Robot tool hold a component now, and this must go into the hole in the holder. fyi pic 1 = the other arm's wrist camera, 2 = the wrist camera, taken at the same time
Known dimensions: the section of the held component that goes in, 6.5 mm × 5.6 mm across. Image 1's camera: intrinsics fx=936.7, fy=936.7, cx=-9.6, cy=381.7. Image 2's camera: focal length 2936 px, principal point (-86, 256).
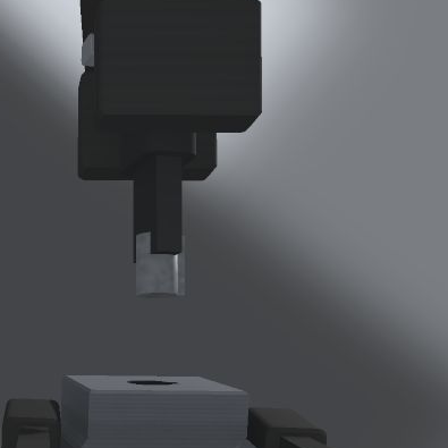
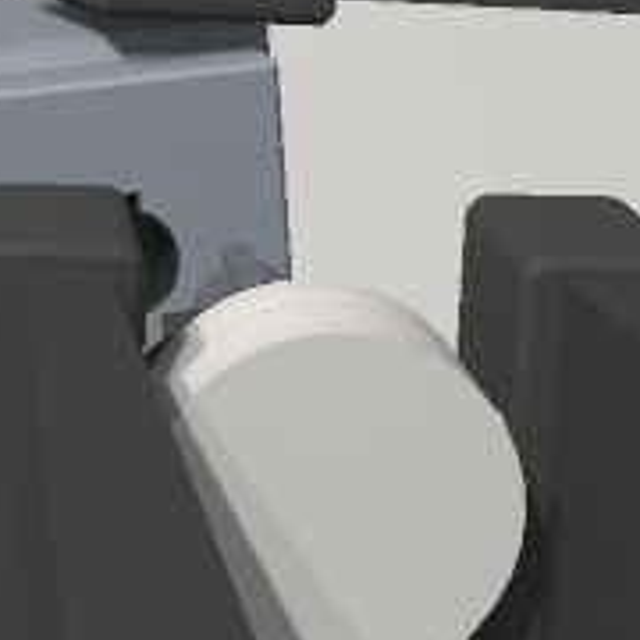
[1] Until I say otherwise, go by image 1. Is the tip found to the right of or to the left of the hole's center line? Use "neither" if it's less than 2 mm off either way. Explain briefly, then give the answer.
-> Tip at (156, 295), hole at (149, 382)
Gap along the axis ≈ 12.3 mm
Pushed straight in, it lands at (153, 385)
Its miss has a component of 3.7 px right
Scale that way ≈ 7.3 px/mm
Offset = 3.7 / 7.3 = 0.5 mm
Final answer: neither
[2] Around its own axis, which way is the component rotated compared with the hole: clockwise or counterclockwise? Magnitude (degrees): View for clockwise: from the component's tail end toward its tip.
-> 4° counterclockwise
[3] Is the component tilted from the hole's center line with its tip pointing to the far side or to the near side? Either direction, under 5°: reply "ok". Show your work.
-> If it were straight, the component would be seen about 89° from end-on
It's seen about 98° from end-on
Its tail end leans 98 - 89 = 9° to the far side, so its tip points to the near side
Final answer: near side
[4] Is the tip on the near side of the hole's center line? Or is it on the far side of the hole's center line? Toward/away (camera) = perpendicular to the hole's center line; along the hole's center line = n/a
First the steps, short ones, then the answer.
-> Image 1: tip at (156, 295), hole at (149, 382)
Image 2: tip at (244, 310), hole at (125, 264)
Let g be the gap along the axis, d the offset away from image 1's camera, and s the offset to the right in image 1
s ≈ 0.5 mm
In image 1 it looks 11.9 mm out along the axis: 0.99 g + 0.1 d = 11.9
In image 2 it looks 6.3 mm out along the axis: 0.29 g - 0.82 d - 0.5 s = 6.3
Solving: g = 12.4 mm, d = -3.6 mm
Final answer: near side
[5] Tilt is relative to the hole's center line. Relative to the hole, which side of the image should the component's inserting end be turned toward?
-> Left
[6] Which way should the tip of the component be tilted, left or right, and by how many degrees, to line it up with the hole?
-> Left, 2 degrees
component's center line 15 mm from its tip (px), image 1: (156, 186)
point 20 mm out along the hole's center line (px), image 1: (155, 239)
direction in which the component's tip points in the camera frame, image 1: [-0.01, 1.00, -0.05]
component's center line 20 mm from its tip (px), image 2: (286, 405)
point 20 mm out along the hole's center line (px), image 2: (210, 340)
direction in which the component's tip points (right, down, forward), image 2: [0.01, -0.20, 0.98]
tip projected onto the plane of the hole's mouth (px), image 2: (189, 265)
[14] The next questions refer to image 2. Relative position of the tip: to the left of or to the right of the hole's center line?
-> right
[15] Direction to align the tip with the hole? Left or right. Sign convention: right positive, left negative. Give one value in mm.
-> -3.8
